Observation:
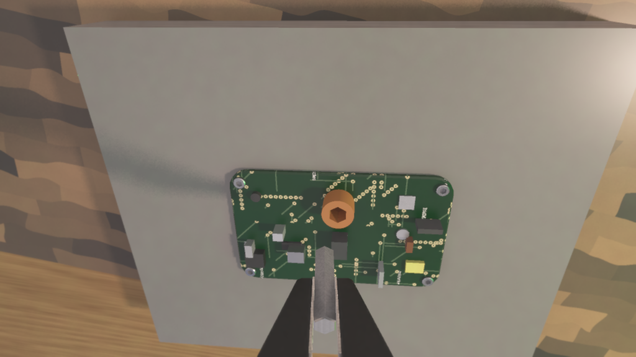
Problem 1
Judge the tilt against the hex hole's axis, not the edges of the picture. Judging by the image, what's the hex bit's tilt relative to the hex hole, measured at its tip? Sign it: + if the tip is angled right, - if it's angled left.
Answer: -5°
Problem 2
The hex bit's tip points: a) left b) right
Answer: a
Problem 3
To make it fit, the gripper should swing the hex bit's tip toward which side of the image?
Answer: Right
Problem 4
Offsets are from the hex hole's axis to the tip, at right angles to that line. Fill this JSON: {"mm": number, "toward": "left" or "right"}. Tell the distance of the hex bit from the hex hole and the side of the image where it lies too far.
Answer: {"mm": 3.6, "toward": "left"}
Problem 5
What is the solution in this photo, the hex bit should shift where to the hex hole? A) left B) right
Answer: B
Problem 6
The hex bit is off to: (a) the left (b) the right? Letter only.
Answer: a
